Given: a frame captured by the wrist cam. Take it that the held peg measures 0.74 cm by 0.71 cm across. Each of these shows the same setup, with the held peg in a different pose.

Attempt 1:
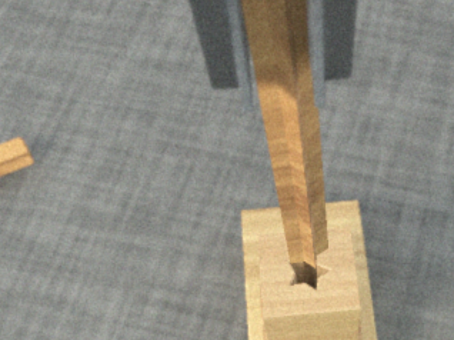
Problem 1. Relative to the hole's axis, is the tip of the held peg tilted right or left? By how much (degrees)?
right, 2°
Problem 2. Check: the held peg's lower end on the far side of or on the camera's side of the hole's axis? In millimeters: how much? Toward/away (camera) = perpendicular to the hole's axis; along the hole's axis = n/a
camera's side, 1.7 mm
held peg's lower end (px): (307, 251)
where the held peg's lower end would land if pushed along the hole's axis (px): (308, 278)

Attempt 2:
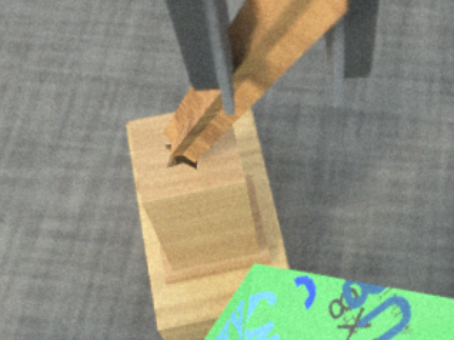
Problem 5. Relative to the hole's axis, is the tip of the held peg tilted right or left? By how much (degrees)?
left, 14°
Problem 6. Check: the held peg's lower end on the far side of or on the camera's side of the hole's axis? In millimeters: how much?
0.0 mm
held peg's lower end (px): (183, 142)
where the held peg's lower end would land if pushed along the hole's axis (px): (185, 150)

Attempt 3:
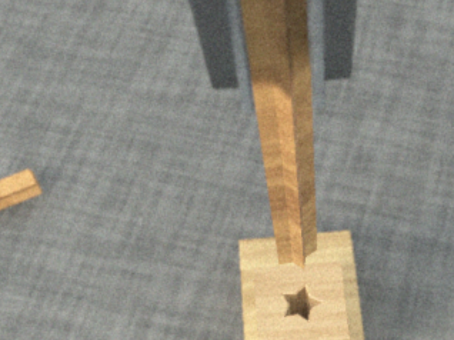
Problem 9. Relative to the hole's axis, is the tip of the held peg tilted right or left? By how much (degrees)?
0°
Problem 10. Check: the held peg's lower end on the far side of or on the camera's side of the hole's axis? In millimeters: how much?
0.0 mm
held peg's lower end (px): (295, 252)
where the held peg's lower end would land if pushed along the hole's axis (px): (300, 303)

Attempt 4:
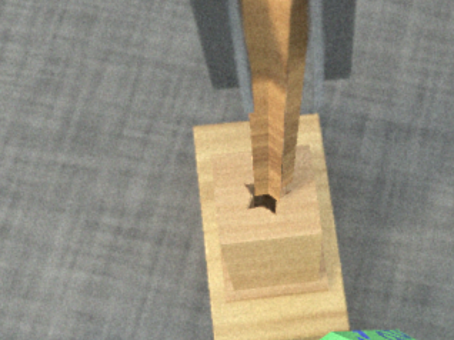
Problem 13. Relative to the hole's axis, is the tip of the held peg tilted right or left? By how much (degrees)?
left, 2°
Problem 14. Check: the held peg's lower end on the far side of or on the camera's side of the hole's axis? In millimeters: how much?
far side, 1.3 mm
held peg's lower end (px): (271, 183)
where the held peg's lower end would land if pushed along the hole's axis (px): (271, 186)

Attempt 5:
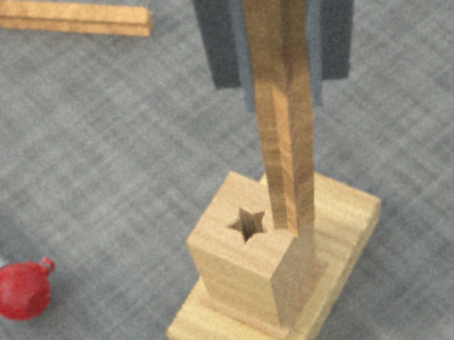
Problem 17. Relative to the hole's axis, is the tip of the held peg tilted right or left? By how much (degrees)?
0°
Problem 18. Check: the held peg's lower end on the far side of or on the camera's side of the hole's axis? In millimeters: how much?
camera's side, 6.4 mm
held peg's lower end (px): (293, 219)
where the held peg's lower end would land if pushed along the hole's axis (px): (296, 244)

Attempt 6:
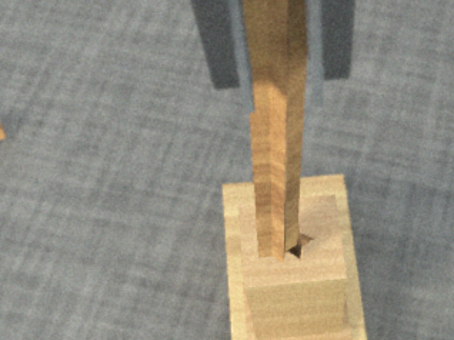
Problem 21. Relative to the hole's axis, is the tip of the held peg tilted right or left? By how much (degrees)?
left, 3°
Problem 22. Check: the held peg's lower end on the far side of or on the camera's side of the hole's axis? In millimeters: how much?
camera's side, 3.2 mm
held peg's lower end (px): (275, 246)
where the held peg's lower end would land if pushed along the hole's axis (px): (276, 256)

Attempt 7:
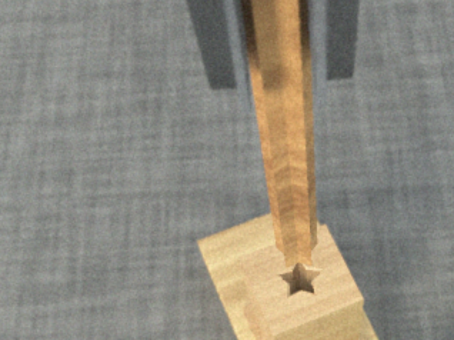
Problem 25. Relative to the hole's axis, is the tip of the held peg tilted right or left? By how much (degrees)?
0°
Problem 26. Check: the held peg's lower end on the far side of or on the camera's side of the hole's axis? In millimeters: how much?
camera's side, 0.2 mm
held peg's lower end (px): (297, 252)
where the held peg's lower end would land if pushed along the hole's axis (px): (300, 279)

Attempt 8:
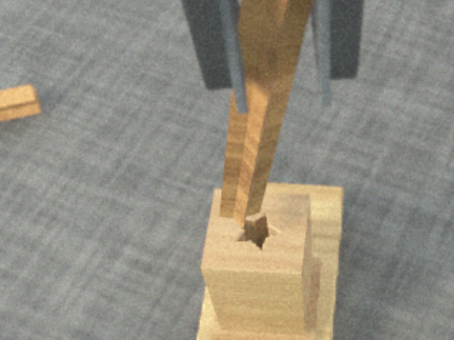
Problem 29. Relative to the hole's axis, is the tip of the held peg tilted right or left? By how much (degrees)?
left, 8°
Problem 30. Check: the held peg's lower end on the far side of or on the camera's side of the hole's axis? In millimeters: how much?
far side, 0.9 mm
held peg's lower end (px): (238, 209)
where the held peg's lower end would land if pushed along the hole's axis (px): (242, 228)
